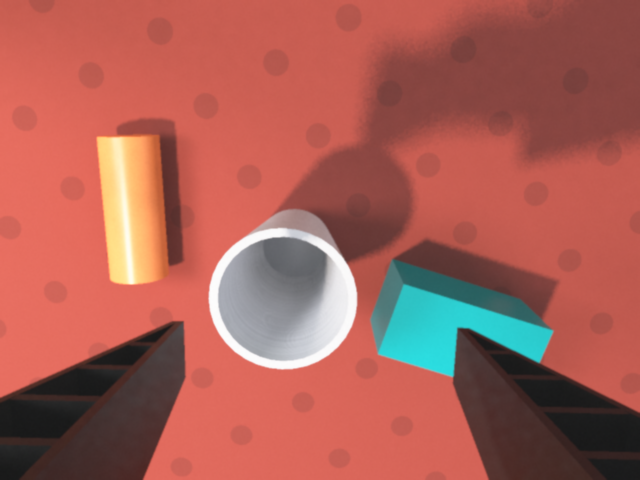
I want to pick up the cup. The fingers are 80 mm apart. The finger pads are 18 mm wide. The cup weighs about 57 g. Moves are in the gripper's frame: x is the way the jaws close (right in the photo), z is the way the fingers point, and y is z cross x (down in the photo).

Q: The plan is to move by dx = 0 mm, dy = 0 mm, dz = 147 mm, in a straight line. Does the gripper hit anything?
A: Yes.

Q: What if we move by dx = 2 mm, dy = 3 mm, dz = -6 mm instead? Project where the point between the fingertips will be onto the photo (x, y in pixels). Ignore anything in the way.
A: (325, 372)

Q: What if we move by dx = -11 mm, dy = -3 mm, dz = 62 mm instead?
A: (294, 280)
